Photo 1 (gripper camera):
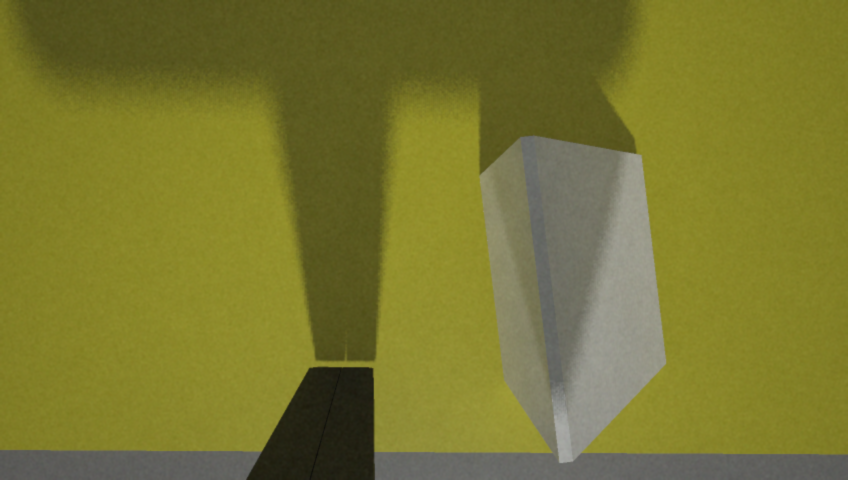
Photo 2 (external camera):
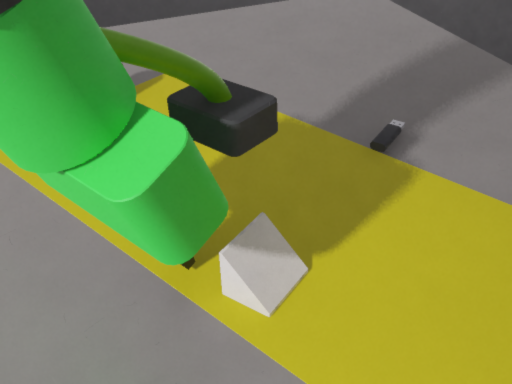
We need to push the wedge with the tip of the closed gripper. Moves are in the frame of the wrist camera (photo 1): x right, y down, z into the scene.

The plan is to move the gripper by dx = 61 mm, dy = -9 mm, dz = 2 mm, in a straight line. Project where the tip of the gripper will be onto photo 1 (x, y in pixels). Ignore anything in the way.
(618, 334)

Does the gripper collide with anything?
Yes.
